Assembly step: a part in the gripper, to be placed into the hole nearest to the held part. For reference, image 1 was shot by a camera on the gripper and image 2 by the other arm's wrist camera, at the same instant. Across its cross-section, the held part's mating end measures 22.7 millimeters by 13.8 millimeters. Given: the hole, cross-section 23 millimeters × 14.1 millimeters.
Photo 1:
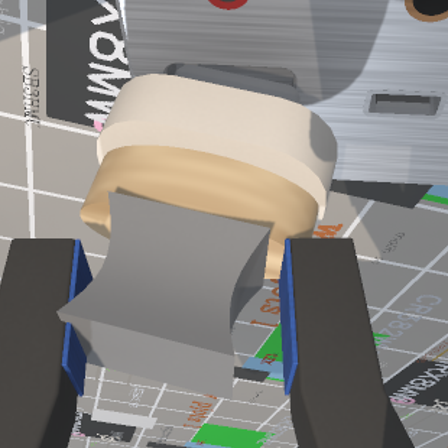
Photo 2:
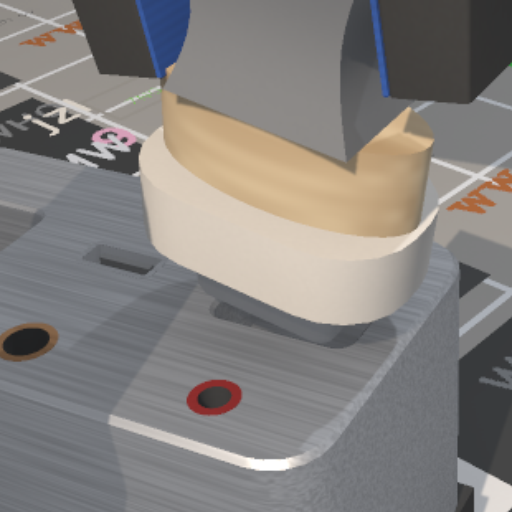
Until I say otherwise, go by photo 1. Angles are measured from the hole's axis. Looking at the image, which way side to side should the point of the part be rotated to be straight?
Left
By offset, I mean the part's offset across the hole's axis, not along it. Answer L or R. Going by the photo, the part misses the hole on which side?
R
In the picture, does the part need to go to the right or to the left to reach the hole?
It needs to go to the left.
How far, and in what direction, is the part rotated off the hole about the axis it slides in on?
2.2 degrees clockwise
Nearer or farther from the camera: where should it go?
farther
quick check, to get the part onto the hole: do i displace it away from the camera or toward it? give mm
away from the camera, 1.1 mm
